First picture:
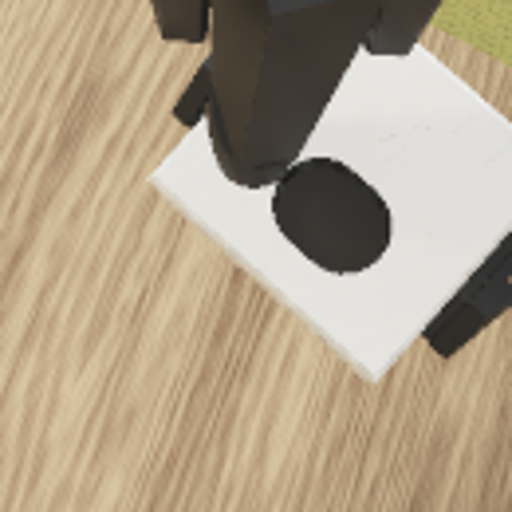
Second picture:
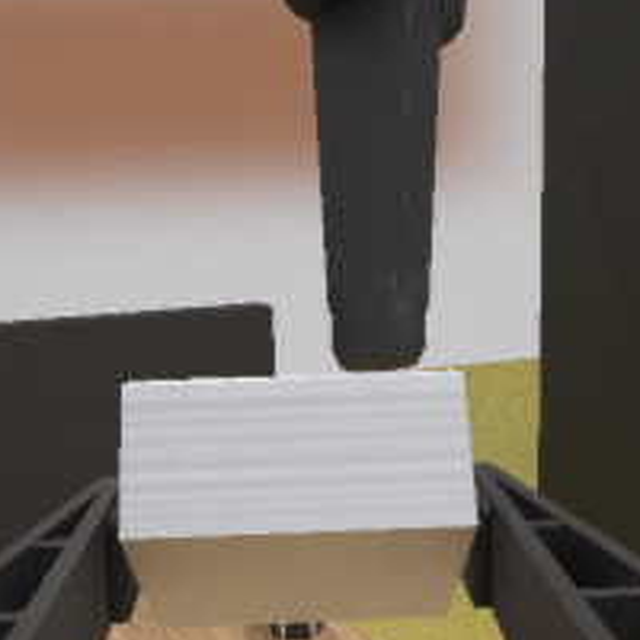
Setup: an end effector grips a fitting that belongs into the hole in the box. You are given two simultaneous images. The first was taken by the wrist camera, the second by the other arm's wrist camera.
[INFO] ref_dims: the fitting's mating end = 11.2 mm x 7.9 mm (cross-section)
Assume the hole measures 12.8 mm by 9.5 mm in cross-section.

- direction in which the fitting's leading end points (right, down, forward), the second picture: [0.00, 0.97, -0.22]

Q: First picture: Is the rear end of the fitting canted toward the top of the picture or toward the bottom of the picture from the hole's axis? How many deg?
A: 9° up

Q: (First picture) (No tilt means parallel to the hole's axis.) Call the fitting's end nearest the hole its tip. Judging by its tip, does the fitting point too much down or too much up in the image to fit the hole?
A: down
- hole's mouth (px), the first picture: (332, 215)
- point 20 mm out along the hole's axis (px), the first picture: (337, 197)
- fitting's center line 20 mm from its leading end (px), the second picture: (377, 199)
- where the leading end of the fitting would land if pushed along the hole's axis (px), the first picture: (250, 153)
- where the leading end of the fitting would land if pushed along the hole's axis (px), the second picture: (384, 455)
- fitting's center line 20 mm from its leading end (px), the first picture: (262, 78)

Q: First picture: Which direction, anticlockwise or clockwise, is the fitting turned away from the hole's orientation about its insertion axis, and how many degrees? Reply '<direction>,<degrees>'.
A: clockwise,33

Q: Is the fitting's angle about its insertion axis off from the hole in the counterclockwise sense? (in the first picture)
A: No.

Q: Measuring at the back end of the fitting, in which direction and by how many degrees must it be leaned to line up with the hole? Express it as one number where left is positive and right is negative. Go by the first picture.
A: +5°
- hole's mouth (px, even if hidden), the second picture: (285, 455)
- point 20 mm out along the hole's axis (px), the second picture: (279, 296)

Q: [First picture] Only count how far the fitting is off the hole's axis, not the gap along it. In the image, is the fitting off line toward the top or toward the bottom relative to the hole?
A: Toward the top

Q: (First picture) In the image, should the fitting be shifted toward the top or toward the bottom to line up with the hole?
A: Toward the bottom
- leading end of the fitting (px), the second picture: (378, 363)
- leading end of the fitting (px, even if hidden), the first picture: (248, 140)
